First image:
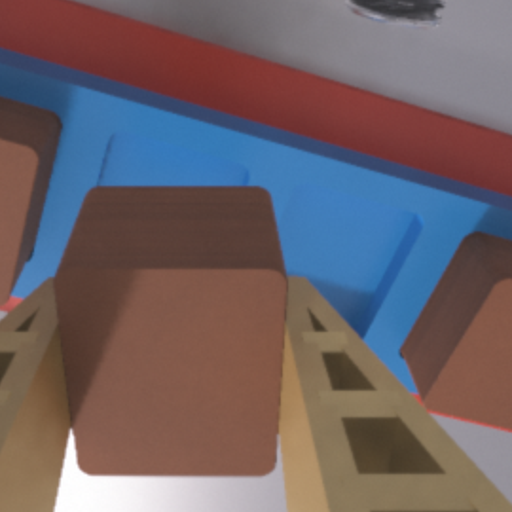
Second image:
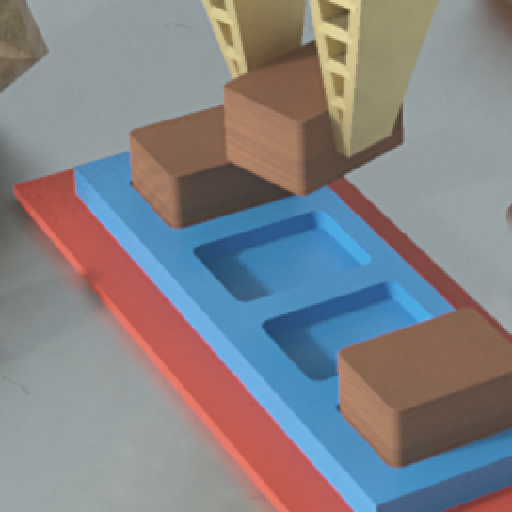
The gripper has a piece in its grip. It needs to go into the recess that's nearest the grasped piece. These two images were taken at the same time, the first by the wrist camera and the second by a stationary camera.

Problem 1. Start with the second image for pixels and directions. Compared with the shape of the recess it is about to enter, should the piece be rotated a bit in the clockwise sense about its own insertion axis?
Yes
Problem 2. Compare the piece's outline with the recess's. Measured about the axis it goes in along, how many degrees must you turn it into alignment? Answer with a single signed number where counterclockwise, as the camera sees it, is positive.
-17 degrees
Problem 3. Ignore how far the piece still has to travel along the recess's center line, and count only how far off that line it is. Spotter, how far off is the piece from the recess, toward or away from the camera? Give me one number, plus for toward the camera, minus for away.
-0.8 mm
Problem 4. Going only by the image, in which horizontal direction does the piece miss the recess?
Rightward
